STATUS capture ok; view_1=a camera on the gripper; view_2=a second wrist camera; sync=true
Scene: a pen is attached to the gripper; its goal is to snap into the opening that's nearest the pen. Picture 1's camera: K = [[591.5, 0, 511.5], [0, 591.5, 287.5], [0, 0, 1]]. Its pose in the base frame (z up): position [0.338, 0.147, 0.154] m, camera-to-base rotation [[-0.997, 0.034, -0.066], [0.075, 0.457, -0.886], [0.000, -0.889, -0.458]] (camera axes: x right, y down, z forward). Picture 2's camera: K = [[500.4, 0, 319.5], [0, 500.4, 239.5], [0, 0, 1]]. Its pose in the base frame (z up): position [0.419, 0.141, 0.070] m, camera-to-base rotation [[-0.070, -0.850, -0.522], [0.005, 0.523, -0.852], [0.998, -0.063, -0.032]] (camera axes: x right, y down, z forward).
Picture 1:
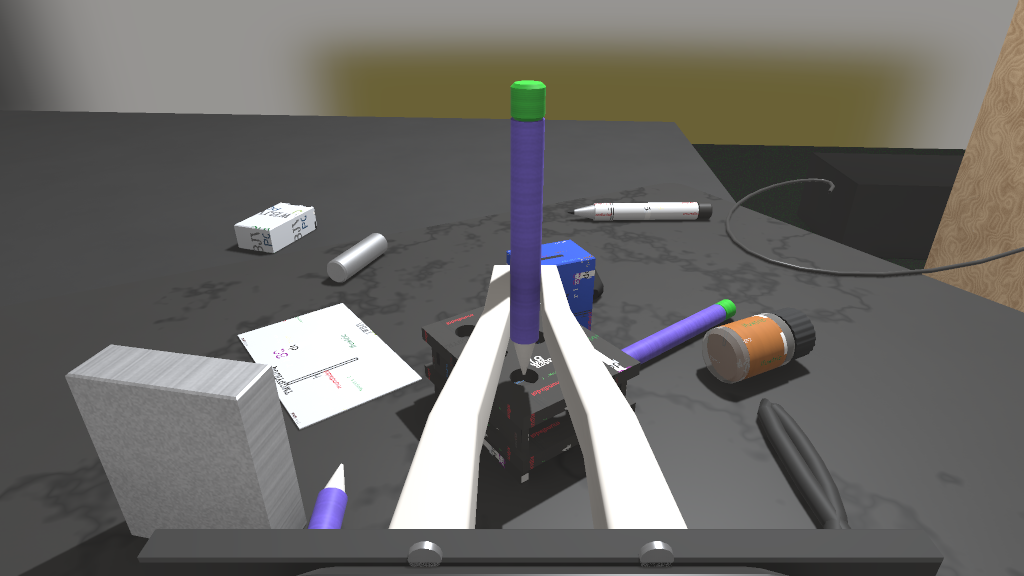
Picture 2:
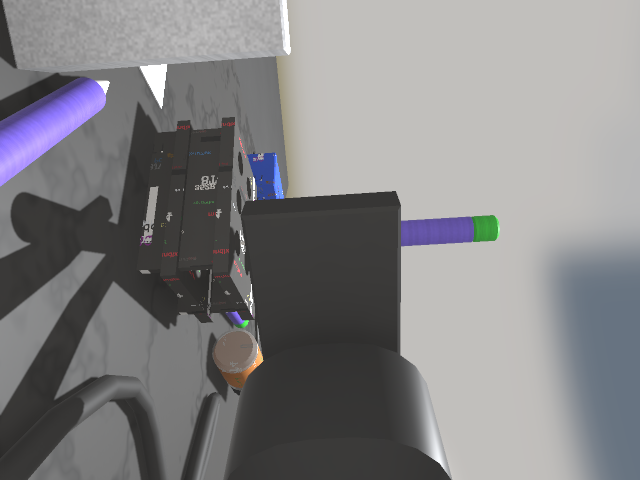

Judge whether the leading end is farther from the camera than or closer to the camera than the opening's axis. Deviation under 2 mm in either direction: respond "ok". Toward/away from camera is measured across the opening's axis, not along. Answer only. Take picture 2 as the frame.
ok
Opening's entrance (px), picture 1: (524, 376)
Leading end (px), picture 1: (524, 374)
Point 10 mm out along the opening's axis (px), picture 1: (524, 352)
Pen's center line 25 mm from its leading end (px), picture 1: (524, 310)
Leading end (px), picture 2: (240, 243)
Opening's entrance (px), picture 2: (237, 243)
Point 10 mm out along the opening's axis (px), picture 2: (263, 241)
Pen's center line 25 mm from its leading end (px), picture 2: (306, 239)
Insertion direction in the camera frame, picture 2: [-1.00, 0.06, 0.03]
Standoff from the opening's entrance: 0.12 cm
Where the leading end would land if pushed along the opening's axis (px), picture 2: (237, 243)
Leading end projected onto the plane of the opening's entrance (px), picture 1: (523, 376)
